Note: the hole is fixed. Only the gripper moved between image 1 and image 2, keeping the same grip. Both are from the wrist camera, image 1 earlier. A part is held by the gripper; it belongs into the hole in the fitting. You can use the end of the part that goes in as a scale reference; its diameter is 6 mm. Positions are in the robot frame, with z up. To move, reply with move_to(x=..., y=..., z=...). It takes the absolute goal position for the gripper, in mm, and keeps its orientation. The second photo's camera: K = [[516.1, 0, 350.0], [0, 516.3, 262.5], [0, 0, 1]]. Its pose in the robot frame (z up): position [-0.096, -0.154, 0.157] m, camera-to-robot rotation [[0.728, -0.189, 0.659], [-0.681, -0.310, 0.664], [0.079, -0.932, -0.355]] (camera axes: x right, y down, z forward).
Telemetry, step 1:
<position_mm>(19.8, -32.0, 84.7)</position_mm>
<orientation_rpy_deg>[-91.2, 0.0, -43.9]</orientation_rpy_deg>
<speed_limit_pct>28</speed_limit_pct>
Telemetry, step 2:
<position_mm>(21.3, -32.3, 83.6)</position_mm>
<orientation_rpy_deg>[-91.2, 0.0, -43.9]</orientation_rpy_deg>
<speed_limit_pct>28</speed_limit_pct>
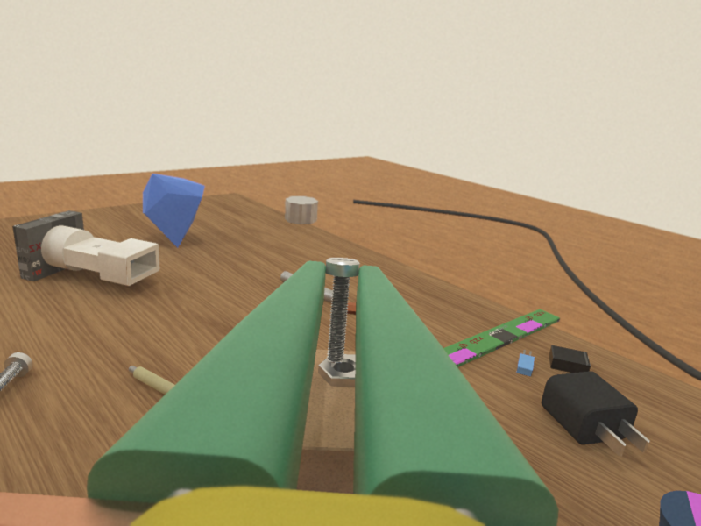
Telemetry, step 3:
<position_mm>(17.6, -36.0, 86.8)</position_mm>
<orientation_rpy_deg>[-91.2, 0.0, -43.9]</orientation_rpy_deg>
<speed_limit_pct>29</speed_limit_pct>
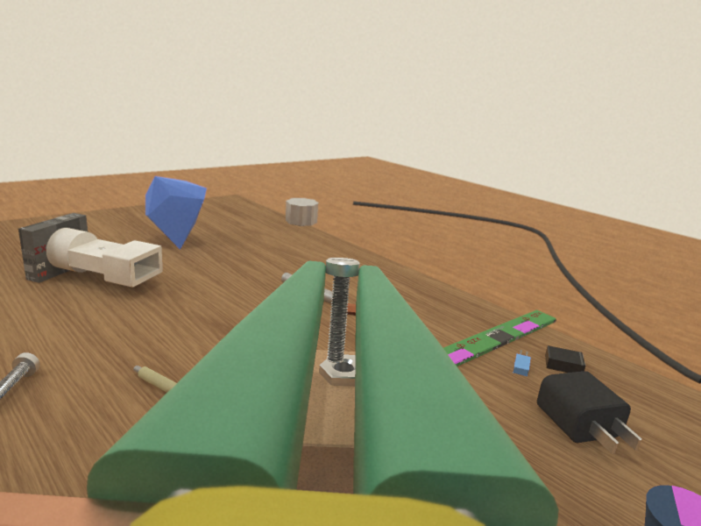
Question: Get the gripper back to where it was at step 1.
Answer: move_to(x=19.8, y=-32.0, z=84.7)
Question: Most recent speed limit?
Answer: 29%
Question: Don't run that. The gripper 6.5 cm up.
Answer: move_to(x=17.6, y=-36.0, z=151.8)
